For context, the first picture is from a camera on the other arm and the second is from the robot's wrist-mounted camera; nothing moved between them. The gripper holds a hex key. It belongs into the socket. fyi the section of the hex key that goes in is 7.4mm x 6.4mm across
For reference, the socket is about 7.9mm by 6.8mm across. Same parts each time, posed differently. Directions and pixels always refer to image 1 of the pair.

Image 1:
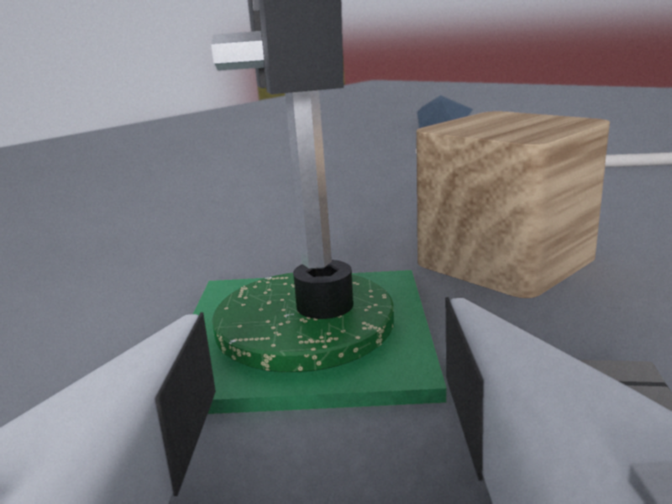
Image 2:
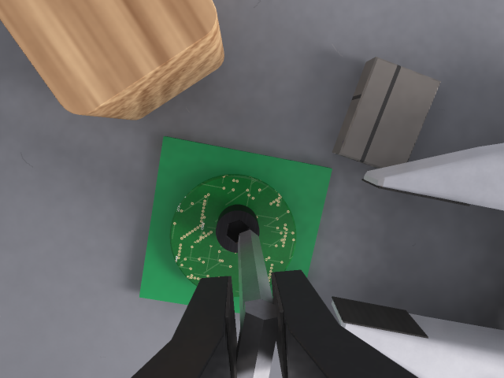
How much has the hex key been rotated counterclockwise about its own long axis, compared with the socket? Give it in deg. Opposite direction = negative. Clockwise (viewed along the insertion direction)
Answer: 1
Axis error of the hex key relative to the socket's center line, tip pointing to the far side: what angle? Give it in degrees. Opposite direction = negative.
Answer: 1

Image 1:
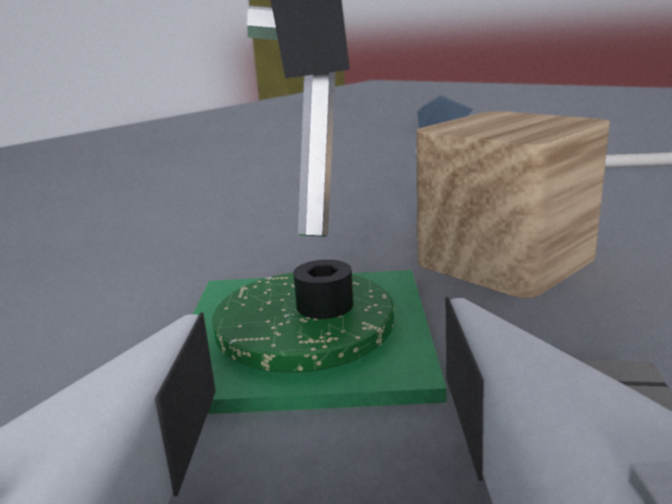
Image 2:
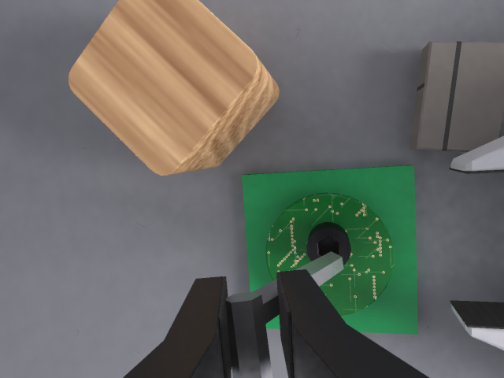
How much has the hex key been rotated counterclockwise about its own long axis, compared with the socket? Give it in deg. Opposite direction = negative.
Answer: 7
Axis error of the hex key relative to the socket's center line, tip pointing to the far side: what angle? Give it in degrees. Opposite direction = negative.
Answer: -20

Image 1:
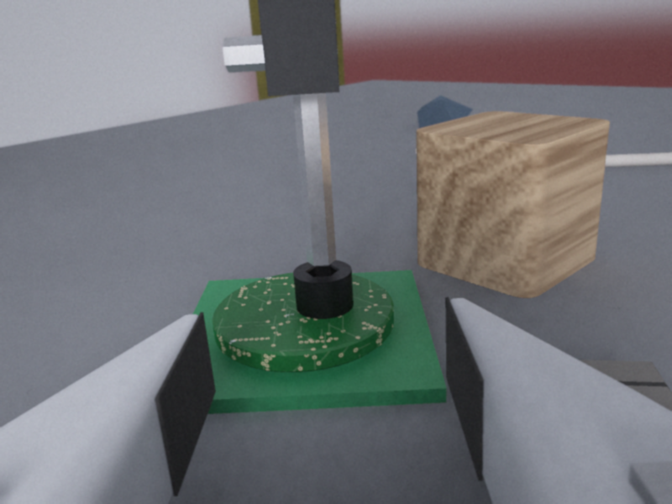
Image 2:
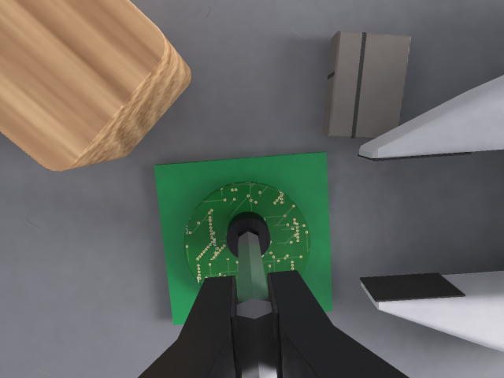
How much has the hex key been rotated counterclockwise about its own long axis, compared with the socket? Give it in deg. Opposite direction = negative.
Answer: 0
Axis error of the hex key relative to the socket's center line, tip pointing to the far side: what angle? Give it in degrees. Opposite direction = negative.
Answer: 0

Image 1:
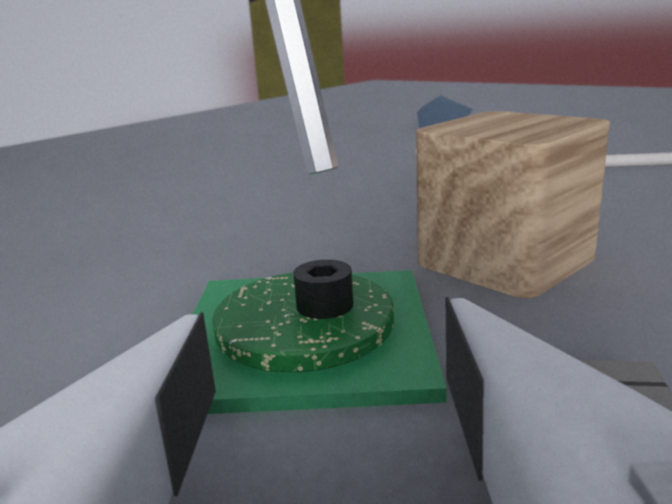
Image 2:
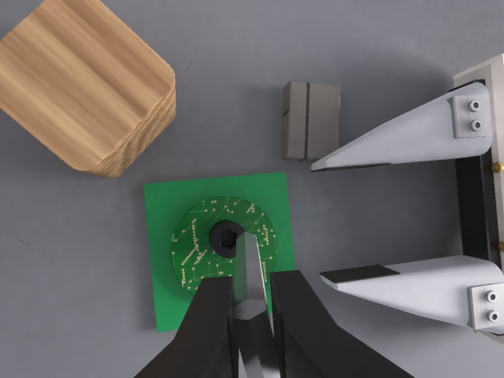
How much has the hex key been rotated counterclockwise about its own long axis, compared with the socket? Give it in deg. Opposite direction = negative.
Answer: 9
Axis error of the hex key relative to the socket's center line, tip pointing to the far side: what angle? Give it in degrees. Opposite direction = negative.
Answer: -11
